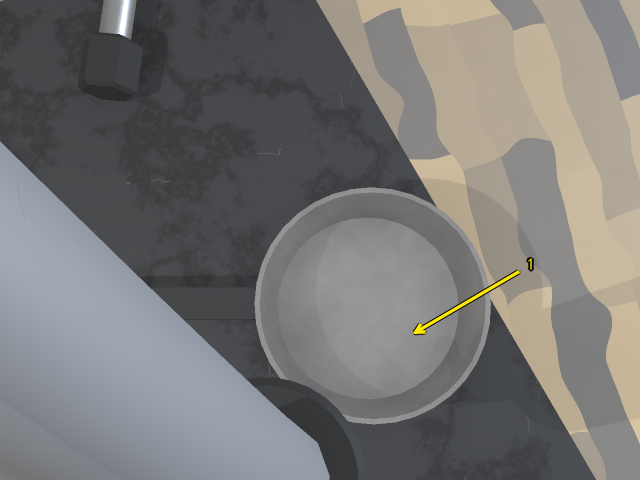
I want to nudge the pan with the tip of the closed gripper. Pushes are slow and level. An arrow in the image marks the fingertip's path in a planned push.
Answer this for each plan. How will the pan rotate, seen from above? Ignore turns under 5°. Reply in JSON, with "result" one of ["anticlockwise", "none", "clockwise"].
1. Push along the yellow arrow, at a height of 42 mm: {"result": "clockwise"}
